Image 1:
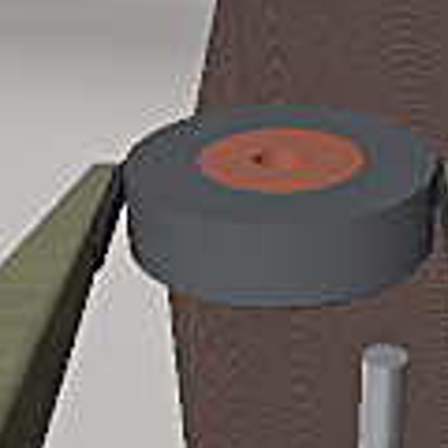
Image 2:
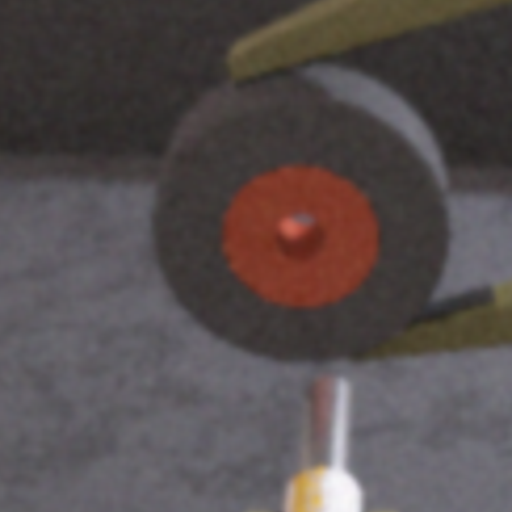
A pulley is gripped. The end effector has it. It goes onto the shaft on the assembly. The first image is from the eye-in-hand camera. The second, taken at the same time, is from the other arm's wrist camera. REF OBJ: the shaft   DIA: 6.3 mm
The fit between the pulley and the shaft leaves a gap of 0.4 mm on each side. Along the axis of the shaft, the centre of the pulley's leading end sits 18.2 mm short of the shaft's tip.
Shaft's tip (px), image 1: [385, 356]
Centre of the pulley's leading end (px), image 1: [281, 238]
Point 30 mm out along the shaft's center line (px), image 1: [396, 161]
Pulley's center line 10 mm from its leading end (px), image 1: [280, 171]
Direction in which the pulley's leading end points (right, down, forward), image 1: [0.01, 0.92, 0.38]
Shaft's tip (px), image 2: [329, 395]
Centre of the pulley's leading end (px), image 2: [301, 239]
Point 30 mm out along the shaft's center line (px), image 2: [336, 293]
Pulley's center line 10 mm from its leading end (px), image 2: [303, 207]
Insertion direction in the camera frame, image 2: [-0.01, 0.57, -0.82]
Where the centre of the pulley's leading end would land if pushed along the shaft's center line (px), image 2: [294, 300]
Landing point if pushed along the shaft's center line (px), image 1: [279, 354]
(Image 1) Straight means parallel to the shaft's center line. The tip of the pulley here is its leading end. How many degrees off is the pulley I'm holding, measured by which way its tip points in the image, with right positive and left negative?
2.0°
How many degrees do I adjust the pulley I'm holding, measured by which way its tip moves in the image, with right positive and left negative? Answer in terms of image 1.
-2.0°
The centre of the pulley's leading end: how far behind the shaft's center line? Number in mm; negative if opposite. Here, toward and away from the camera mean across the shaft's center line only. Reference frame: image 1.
-0.6
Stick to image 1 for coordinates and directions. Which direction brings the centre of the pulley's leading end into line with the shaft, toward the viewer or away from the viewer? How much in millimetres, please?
Away, 0.6 mm
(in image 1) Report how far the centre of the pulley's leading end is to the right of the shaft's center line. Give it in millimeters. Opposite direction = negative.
-15.1
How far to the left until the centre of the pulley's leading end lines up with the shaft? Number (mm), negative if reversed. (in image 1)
-15.1
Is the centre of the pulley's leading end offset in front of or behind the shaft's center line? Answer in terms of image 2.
In front
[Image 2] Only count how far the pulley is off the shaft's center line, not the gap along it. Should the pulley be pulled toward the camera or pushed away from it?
pushed
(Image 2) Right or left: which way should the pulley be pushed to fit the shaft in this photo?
It should be pushed to the right.
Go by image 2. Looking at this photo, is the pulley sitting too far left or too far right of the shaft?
It's sitting too far left.
